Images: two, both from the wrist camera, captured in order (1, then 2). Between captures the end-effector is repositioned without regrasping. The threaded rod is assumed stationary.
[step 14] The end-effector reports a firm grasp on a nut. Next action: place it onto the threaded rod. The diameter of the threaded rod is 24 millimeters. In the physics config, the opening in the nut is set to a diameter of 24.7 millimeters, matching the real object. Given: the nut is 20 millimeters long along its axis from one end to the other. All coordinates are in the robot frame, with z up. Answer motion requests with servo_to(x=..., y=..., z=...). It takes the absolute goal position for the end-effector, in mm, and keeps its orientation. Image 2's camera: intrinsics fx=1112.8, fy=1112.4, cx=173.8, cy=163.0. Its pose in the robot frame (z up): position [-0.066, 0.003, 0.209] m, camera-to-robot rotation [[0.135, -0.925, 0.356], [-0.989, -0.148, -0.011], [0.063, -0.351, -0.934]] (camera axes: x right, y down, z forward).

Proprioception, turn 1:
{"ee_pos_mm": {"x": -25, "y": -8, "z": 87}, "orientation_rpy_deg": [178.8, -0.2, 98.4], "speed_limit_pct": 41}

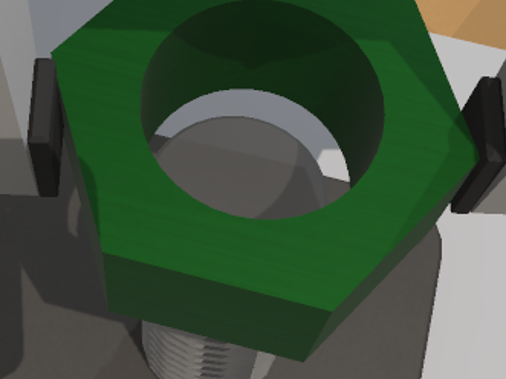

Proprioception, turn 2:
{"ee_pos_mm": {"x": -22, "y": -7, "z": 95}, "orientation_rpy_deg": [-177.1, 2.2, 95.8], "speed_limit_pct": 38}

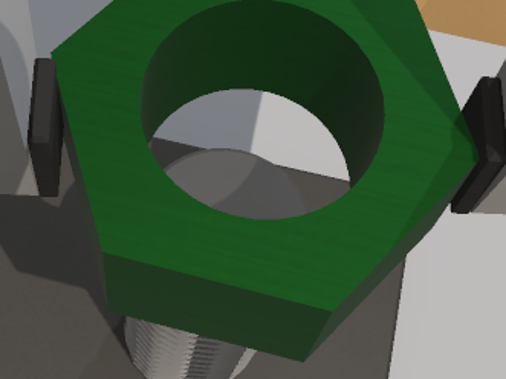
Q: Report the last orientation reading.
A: [-177.1, 2.2, 95.8]
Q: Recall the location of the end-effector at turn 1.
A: {"x": -25, "y": -8, "z": 87}
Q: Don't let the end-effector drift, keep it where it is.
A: servo_to(x=-22, y=-7, z=95)
